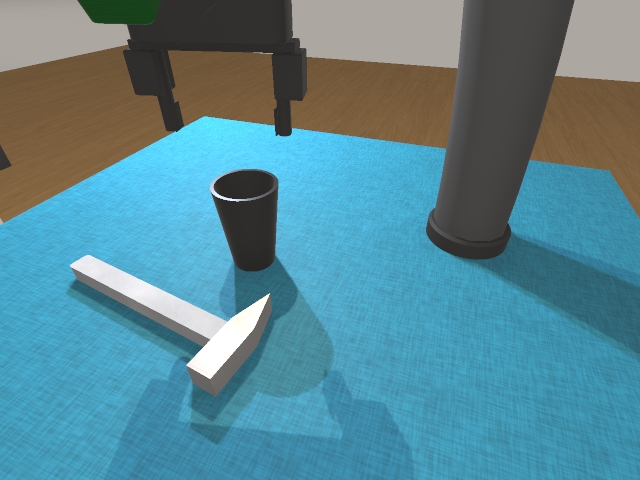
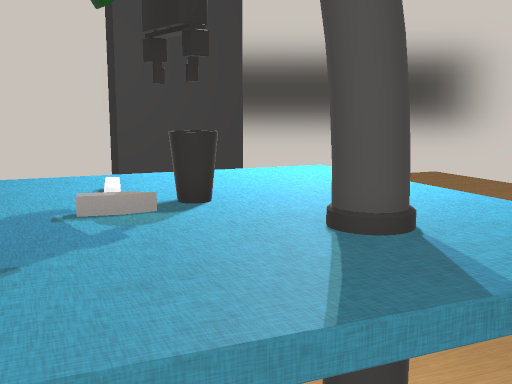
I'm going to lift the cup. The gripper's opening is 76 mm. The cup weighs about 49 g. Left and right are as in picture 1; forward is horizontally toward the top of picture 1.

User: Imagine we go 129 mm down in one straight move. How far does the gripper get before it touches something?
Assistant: About 117 mm
